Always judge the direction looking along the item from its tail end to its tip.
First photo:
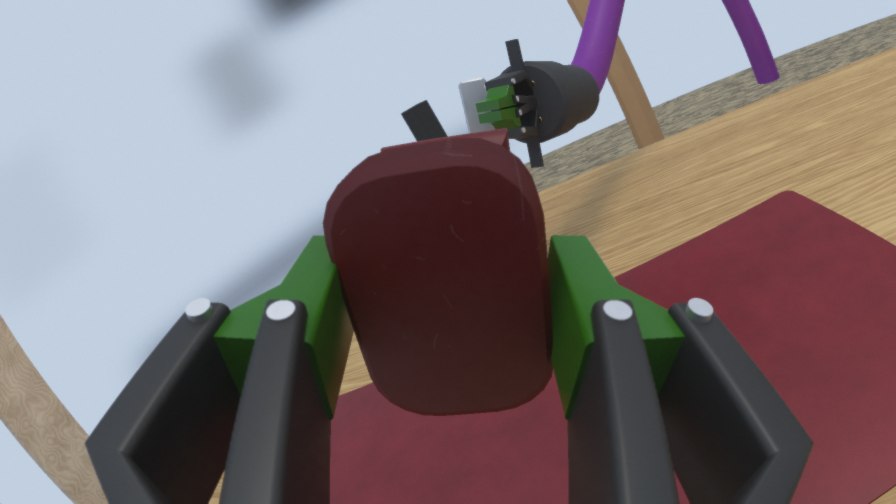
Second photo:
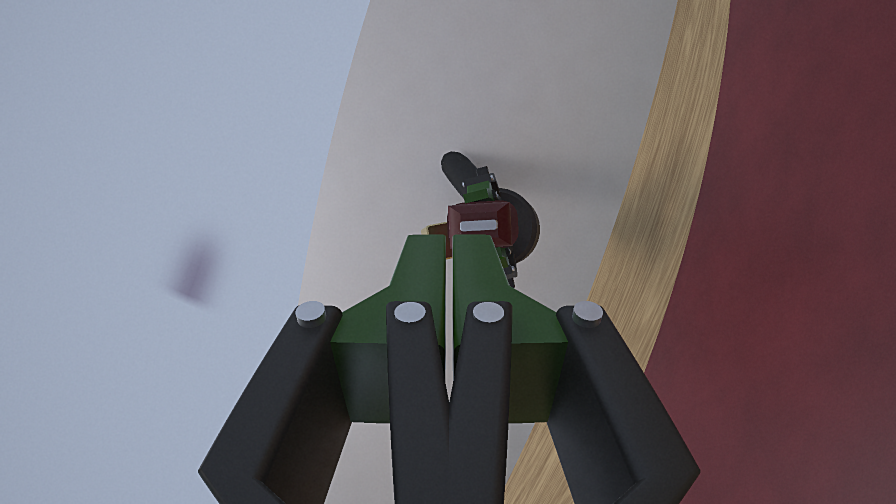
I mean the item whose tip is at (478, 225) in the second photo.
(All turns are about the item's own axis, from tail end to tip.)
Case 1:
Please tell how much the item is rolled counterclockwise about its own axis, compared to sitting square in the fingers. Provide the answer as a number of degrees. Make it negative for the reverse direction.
9.8
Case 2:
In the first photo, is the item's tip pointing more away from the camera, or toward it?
Away
